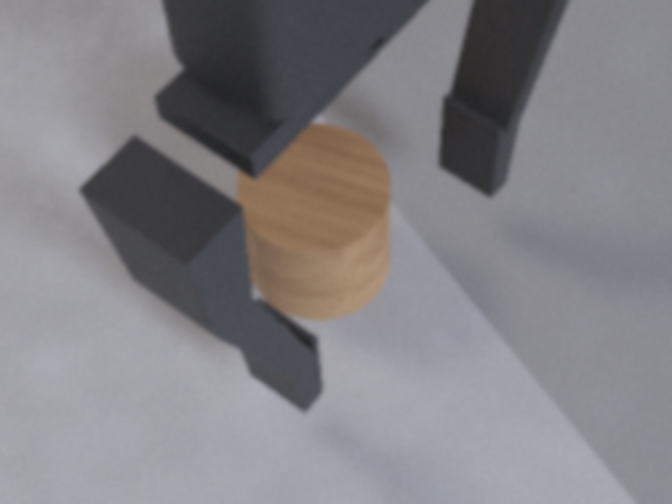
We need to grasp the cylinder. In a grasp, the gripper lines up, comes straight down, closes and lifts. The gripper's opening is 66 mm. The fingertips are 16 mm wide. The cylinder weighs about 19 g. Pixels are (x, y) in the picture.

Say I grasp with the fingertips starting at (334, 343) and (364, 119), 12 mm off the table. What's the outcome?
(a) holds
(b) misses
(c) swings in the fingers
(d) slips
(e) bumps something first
a
